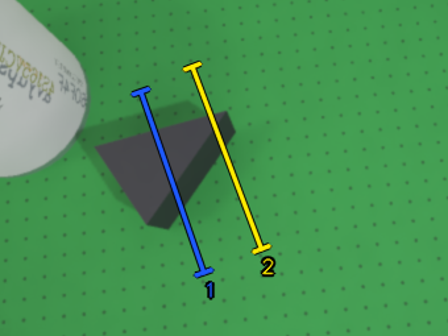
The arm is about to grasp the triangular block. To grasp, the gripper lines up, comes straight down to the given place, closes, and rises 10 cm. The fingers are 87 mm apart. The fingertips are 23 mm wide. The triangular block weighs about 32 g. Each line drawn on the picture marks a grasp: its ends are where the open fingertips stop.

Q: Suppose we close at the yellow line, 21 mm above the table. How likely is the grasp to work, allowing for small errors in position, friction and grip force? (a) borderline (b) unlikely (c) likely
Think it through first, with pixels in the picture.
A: Open fingertips: (192, 66) and (261, 248)
Way in: clear.
The fingers overlap it by 15 mm from their tips.
Width at the pads: 14 mm
Once gripped, the pads press on it about 20° from head-on.
Weight: about 32 g
Center of mass: (167, 167), 24 mm horizontally from the middle of where it's gripped
The pads can hold that.
Answer: c
